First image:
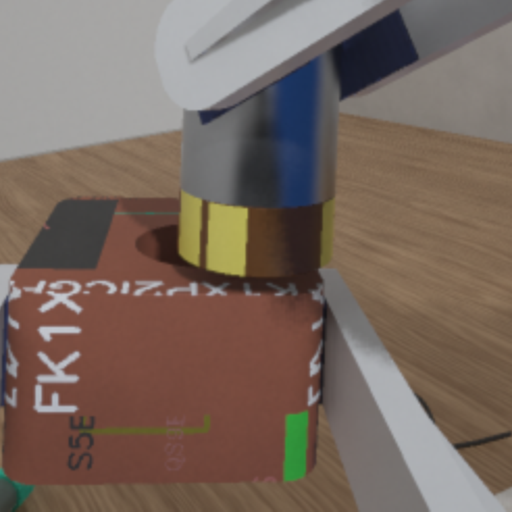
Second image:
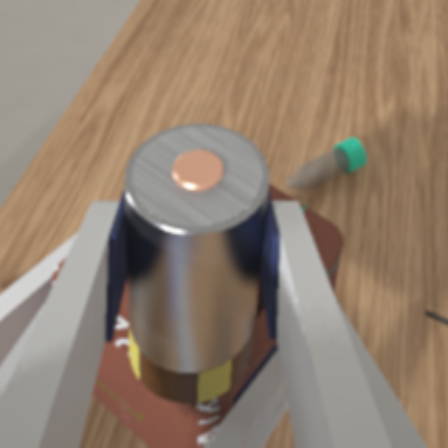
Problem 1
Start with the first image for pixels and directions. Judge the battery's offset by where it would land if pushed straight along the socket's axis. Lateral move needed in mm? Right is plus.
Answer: -8.6 mm

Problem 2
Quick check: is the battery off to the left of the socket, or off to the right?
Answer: It's off to the right.

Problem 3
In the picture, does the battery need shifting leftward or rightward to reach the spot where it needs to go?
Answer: It needs shifting leftward.

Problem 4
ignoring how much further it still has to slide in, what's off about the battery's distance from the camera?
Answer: it's too close
